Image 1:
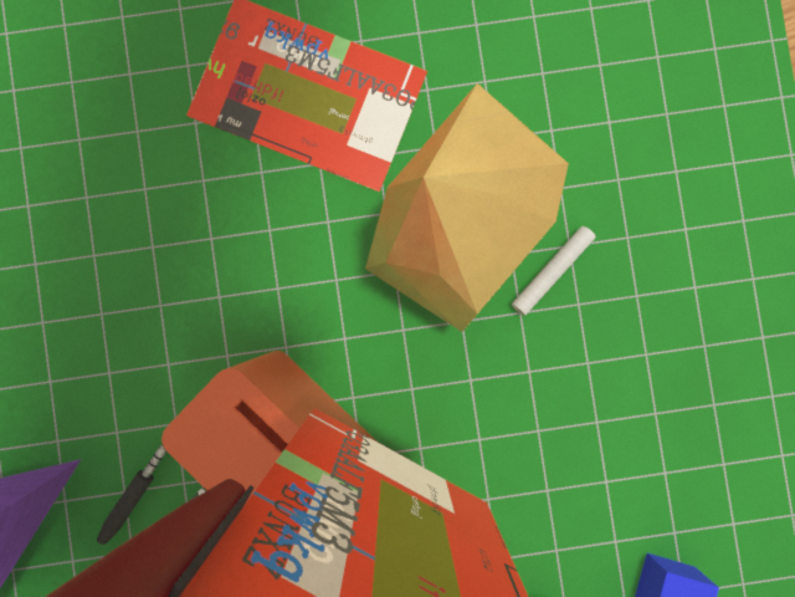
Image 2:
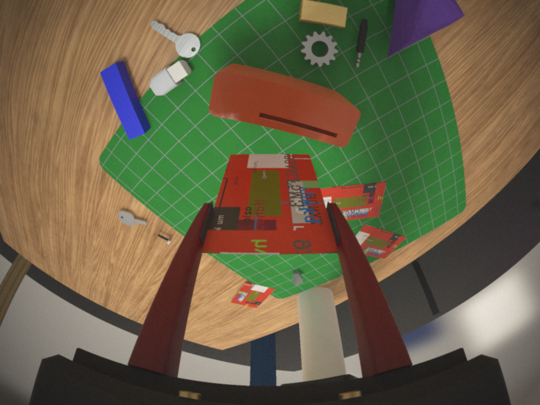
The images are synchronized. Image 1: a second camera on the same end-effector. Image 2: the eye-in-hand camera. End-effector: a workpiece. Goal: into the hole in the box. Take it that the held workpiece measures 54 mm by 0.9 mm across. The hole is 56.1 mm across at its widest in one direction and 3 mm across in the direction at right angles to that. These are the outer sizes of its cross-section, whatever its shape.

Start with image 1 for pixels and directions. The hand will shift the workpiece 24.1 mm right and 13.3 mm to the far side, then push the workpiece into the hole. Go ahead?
No. That move goes the wrong way. Turn the workpiece 15° clockwise, as seen from its tail end. Move the workpiece 24.1 mm left and 13.3 mm to the far side. Then guide it straight in.
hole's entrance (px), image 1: (307, 471)
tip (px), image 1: (399, 456)
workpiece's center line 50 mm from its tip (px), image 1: (402, 561)
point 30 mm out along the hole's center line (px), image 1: (282, 518)
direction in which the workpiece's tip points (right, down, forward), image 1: [0.00, 0.00, 1.00]
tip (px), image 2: (270, 154)
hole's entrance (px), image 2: (299, 125)
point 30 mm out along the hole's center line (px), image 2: (306, 143)
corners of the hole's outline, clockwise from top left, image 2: (259, 112), (337, 134), (336, 138), (258, 117)
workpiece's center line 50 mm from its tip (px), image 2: (270, 198)
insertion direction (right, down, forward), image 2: [-0.01, -0.63, 0.78]
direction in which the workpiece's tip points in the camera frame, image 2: [0.00, -0.61, 0.79]
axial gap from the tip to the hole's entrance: 7.6 mm
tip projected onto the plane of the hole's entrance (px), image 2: (269, 149)
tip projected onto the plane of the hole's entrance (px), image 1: (399, 447)

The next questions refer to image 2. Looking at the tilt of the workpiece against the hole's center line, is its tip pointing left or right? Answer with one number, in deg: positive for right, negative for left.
0
